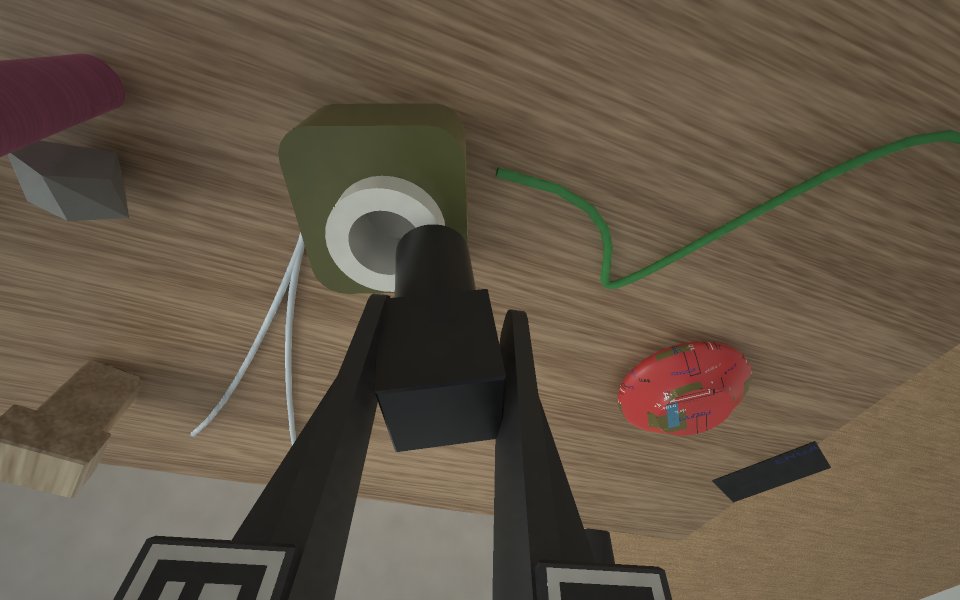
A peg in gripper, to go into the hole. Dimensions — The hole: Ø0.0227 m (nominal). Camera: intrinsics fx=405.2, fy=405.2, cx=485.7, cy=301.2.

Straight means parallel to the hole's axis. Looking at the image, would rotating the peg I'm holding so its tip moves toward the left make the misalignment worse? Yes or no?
Yes

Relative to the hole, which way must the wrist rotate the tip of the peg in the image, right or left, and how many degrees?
Right, 8.1 degrees

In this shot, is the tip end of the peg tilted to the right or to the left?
It's tilted to the left.

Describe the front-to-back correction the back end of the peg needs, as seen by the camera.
Leaning toward the camera

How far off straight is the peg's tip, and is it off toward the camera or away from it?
5.4°, toward the camera

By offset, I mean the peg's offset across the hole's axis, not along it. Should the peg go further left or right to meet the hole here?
left

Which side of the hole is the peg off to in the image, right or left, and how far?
Right, 14 mm

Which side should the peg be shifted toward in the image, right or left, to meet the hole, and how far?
Left, 14 mm
